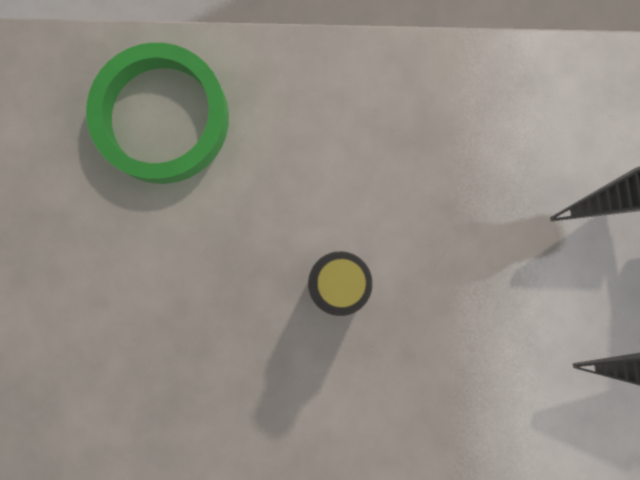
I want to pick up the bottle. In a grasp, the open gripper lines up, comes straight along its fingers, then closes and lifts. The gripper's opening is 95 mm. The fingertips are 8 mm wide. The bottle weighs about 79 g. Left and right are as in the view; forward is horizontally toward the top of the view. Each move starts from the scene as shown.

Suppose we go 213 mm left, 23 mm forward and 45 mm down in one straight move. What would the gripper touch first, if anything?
The table

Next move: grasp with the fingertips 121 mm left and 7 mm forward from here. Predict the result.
The fingers miss it, and close on air.
